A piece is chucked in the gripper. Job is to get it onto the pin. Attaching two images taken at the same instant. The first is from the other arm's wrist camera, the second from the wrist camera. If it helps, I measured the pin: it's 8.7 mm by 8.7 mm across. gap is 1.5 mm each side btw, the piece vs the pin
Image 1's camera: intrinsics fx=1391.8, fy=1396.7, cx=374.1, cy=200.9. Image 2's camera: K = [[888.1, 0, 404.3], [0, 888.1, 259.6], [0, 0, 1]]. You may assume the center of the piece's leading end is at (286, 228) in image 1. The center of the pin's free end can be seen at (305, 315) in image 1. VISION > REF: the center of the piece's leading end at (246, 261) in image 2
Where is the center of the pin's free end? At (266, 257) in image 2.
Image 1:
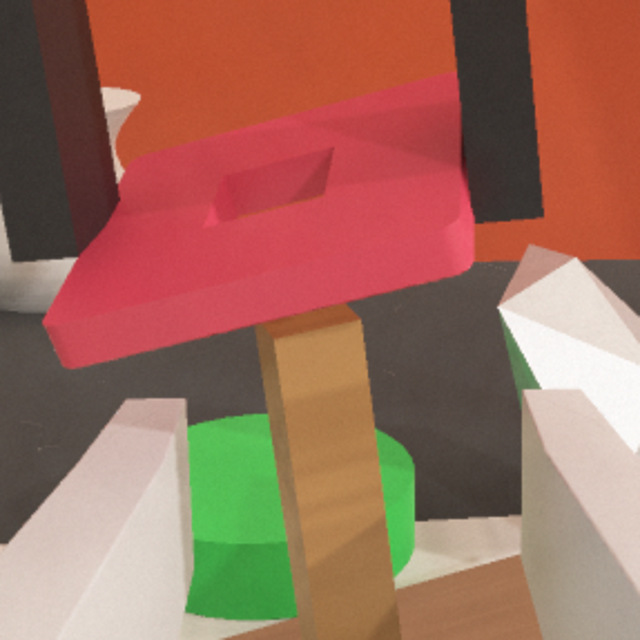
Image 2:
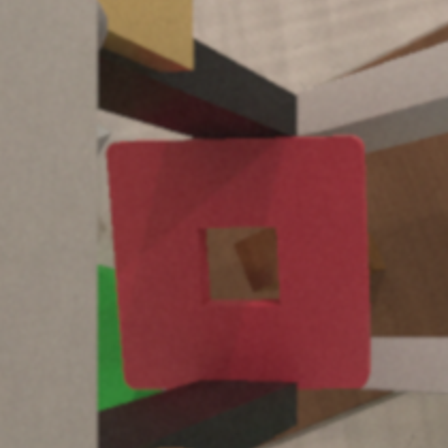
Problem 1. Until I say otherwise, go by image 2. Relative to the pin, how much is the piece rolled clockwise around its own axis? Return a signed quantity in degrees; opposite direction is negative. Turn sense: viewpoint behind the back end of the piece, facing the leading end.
+23
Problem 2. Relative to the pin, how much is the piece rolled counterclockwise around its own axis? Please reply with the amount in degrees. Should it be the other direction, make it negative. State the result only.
-23
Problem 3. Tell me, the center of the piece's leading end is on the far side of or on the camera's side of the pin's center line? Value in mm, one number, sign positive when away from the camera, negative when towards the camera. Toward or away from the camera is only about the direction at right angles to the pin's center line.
-0.3
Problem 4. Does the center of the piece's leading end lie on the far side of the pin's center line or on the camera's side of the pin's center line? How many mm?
camera's side, 0.3 mm
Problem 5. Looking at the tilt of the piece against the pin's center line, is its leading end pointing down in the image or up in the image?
up
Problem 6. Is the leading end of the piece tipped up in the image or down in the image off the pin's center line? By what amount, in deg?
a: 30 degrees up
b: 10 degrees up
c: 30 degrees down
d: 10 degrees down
b
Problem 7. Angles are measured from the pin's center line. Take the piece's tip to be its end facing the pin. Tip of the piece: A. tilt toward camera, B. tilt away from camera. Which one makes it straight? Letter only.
A
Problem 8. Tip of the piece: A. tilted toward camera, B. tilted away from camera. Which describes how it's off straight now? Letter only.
B
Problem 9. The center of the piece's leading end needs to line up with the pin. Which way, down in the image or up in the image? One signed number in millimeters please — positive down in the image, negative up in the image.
-0.6
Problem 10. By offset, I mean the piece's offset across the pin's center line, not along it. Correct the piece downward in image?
No
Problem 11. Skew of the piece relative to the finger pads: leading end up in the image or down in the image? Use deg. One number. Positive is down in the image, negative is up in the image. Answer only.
-10
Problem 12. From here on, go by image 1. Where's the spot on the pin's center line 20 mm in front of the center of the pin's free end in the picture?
(278, 115)
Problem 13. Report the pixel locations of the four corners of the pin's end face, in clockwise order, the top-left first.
(252, 311), (335, 293), (361, 319), (273, 339)
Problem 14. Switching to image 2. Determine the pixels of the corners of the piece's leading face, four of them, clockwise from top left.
(116, 140), (364, 135), (372, 379), (135, 380)
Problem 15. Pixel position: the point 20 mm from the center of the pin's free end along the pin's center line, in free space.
(214, 257)
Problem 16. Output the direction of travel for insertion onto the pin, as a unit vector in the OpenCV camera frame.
[0.21, 0.00, 0.98]
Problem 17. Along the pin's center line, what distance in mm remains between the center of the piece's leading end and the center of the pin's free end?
9.1 mm
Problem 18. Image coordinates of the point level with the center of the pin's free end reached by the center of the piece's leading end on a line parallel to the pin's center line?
(268, 261)
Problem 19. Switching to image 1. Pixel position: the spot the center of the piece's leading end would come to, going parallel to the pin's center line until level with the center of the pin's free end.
(298, 317)
